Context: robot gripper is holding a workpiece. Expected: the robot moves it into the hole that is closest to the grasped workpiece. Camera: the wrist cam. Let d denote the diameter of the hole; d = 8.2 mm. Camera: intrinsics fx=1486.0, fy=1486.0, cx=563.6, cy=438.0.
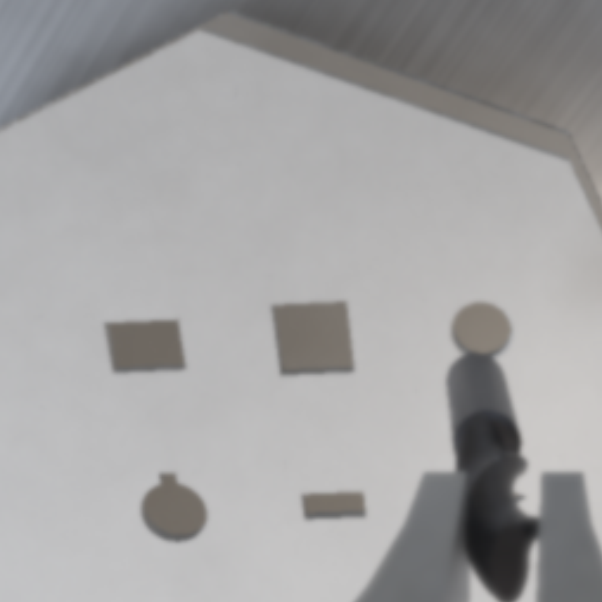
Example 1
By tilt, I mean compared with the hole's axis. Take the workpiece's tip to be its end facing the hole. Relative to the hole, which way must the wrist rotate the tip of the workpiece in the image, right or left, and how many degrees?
Right, 4.6 degrees

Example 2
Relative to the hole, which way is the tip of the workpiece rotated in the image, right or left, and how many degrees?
Left, 4.6 degrees

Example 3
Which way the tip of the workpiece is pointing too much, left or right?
It points too much to the left.

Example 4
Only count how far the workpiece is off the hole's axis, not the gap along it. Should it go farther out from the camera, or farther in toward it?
Farther in toward the camera, 1.1 mm.

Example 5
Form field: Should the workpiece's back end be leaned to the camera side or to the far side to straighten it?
The back end should be leaned 8.2° to the far side.

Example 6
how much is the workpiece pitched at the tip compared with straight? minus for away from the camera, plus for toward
-8.2°
